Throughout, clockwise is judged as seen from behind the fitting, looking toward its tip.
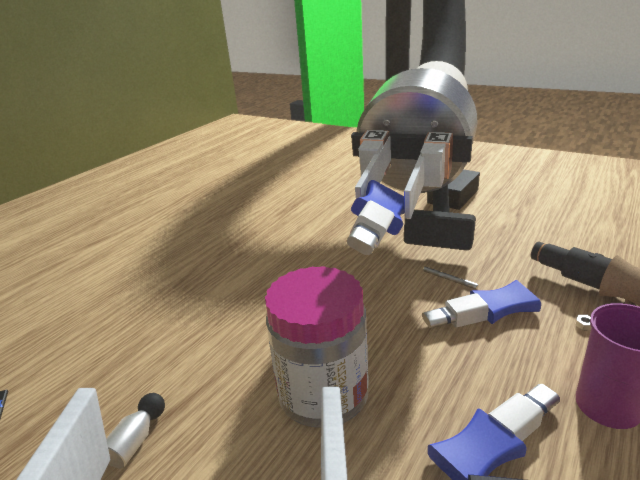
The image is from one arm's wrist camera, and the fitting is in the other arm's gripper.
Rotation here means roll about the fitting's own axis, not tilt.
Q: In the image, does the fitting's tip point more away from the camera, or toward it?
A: toward
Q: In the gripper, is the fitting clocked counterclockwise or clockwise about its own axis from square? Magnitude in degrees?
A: counterclockwise, 26.3°
